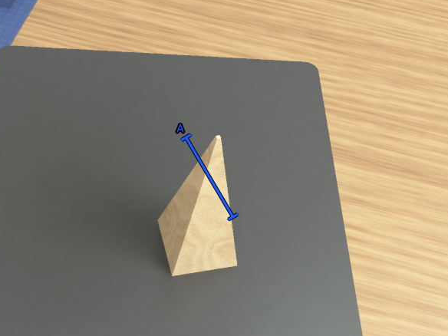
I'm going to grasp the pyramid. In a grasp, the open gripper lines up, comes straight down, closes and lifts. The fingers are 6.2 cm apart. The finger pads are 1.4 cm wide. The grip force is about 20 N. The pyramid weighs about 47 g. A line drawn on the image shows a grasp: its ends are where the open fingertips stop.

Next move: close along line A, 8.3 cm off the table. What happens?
It's held firmly, and lifts cleanly.
